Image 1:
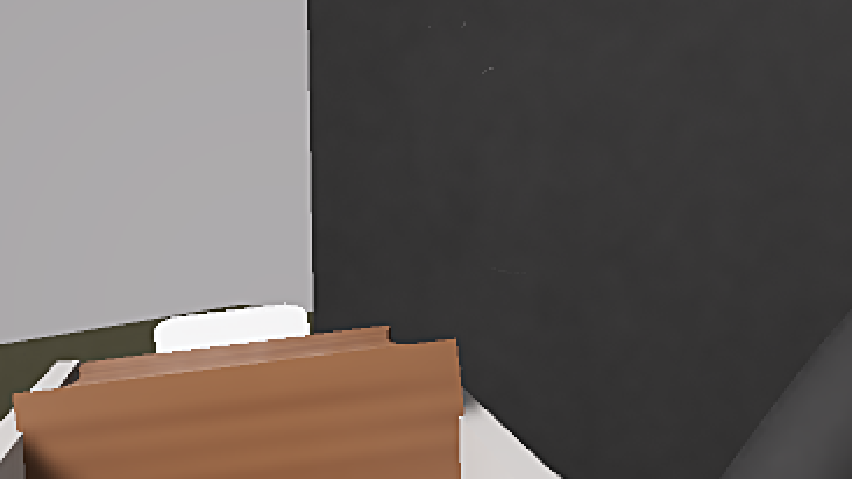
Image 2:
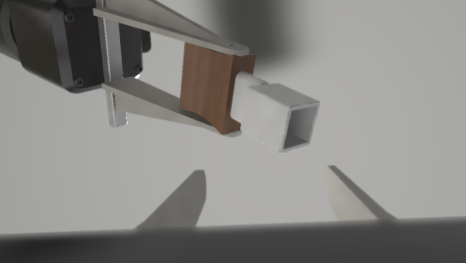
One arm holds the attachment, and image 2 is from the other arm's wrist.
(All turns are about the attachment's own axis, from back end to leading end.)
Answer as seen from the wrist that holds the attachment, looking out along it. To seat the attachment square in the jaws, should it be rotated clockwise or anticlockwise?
Clockwise
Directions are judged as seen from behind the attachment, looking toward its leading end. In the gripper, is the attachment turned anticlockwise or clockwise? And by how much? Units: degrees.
Anticlockwise, 5.1°
